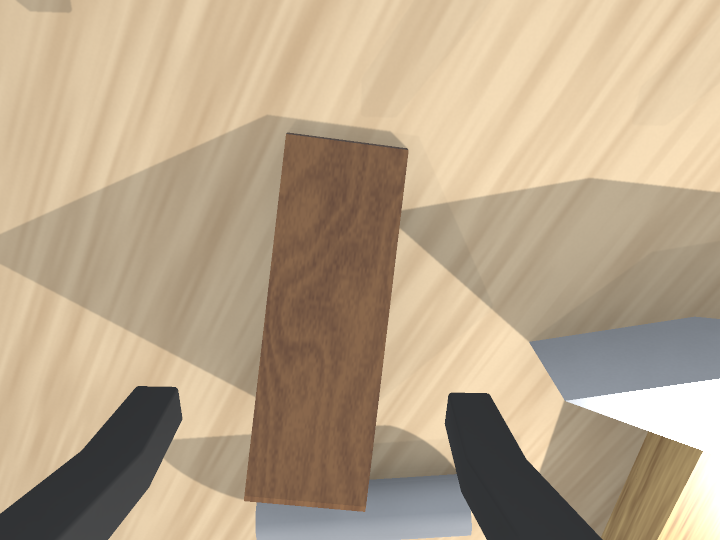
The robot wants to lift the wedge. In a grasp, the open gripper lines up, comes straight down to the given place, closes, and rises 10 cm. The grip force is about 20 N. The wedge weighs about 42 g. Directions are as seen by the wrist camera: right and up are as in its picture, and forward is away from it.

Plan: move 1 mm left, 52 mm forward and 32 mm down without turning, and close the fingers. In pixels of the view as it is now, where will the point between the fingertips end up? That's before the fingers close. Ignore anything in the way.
[326, 458]

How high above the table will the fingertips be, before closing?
17 mm

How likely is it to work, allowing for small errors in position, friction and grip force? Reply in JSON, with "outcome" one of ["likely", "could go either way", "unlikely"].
{"outcome": "unlikely"}

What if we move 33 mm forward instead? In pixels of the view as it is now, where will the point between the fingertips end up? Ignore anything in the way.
[325, 373]

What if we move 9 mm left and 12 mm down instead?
[274, 461]

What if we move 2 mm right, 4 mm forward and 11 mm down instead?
[323, 451]

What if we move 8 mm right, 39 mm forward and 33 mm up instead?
[351, 259]

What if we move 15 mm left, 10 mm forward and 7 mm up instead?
[256, 367]

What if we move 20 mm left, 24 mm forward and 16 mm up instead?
[249, 322]

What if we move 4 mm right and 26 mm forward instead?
[336, 379]
